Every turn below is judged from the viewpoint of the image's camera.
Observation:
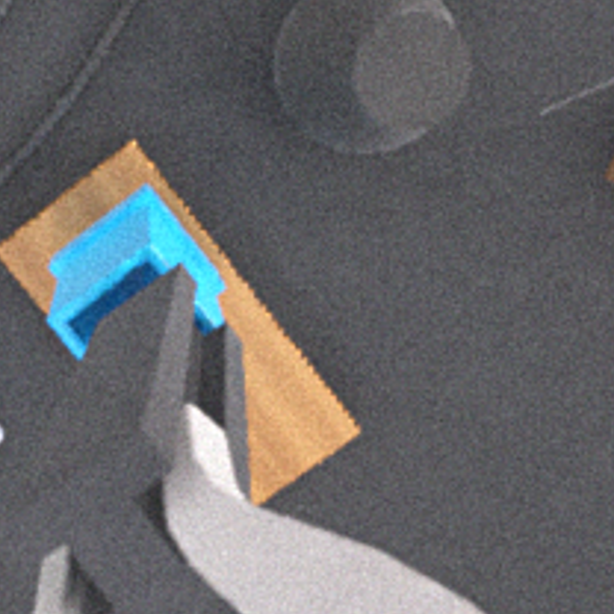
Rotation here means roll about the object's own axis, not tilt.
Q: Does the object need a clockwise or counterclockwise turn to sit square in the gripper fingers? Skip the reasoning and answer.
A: counterclockwise
